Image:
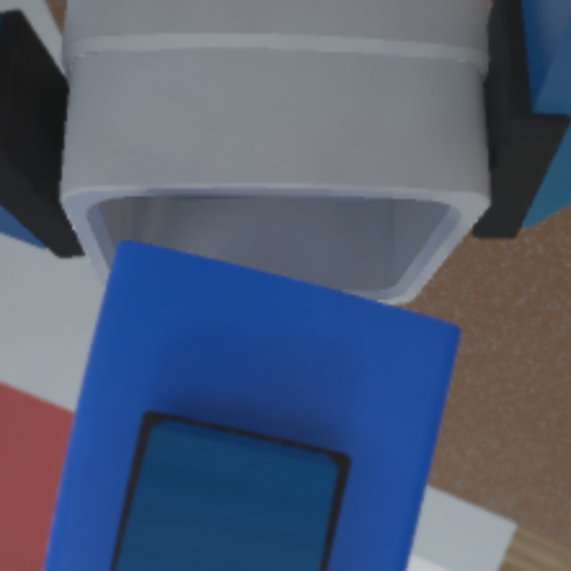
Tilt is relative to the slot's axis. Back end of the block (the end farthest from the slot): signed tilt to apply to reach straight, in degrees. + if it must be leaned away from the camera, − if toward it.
-4°
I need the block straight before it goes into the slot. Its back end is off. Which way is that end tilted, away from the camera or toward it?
Away from the camera.
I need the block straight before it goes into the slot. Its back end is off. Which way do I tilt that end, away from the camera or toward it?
Toward the camera.
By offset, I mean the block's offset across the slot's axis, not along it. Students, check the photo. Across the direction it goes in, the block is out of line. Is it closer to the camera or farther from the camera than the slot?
Closer
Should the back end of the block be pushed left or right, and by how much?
Right, 14°
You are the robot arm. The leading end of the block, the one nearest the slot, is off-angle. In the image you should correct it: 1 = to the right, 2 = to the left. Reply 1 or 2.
2
